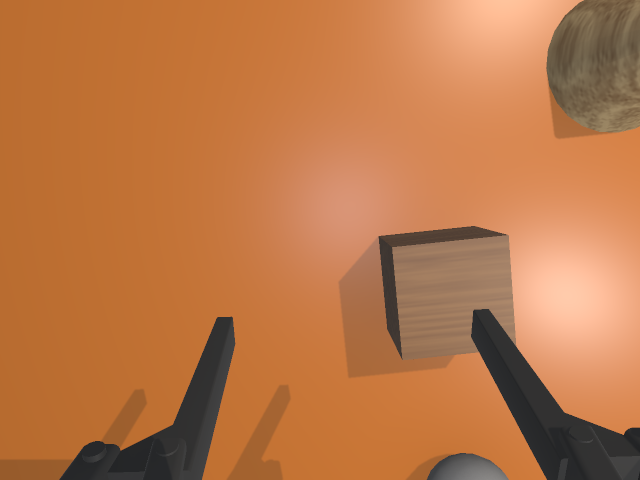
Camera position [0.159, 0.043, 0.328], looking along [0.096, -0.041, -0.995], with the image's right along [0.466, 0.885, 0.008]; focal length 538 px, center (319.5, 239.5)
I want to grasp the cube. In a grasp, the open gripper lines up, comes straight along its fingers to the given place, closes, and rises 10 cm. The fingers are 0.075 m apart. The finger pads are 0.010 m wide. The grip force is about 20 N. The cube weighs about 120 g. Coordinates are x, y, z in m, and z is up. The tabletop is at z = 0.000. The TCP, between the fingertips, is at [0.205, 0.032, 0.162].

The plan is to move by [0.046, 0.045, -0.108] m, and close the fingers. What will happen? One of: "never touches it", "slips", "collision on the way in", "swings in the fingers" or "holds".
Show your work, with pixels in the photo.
Open fingertips: [384, 310] and [528, 306]
Their height above the table: 0.054 m
Way in: clear.
The fingers overlap it by 0.007 m from their tips.
Width at the pads: 0.059 m
Once gripped, the pads press on it about 5° from head-on.
Weight: about 120 g
Center of mass: [441, 287]
The pads can hold that.
Answer: holds
